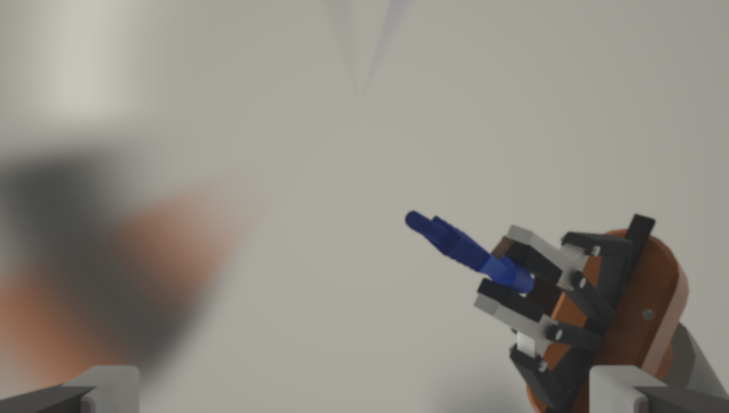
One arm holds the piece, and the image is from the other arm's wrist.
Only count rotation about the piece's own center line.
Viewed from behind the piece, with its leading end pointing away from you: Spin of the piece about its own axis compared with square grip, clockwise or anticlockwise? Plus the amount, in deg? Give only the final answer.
anticlockwise, 16°
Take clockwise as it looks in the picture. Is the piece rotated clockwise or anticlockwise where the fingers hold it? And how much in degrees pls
clockwise, 16°
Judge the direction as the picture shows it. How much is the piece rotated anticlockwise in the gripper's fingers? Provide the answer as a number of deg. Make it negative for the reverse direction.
-16
